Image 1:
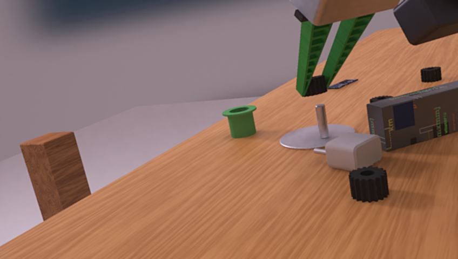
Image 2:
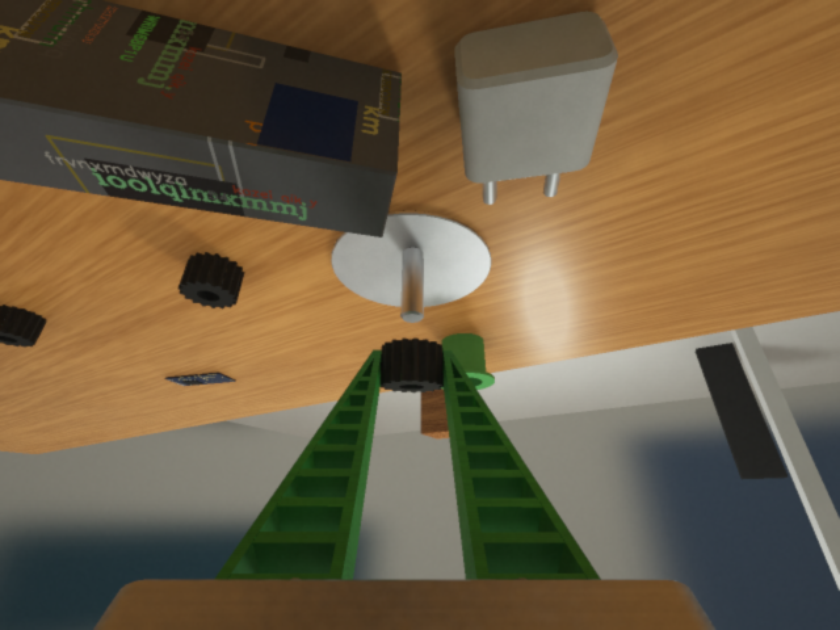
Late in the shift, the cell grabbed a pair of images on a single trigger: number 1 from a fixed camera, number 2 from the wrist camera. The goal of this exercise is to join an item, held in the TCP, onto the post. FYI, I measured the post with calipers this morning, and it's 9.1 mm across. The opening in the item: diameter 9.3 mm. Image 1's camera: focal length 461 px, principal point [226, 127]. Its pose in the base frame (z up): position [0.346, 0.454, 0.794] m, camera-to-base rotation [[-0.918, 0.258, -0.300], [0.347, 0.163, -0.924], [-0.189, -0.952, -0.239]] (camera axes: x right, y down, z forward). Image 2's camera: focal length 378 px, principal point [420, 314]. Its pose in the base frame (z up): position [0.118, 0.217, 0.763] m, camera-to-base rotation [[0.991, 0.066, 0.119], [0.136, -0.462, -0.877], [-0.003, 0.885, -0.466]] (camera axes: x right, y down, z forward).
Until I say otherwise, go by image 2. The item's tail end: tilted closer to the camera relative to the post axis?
No
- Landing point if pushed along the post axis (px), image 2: [412, 323]
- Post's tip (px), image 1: [319, 104]
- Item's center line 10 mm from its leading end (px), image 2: [411, 372]
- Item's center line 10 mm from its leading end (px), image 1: [312, 83]
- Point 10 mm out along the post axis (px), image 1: [318, 94]
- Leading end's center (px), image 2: [412, 347]
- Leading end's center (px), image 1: [314, 93]
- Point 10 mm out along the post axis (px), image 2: [411, 341]
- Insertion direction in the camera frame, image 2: [0.00, -0.88, 0.47]
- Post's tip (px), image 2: [412, 318]
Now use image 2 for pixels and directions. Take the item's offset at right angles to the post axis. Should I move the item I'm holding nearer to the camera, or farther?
I should move it nearer.
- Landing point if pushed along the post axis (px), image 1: [316, 104]
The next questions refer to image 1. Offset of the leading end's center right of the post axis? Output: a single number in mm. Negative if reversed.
-3.1
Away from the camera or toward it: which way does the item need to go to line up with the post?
toward
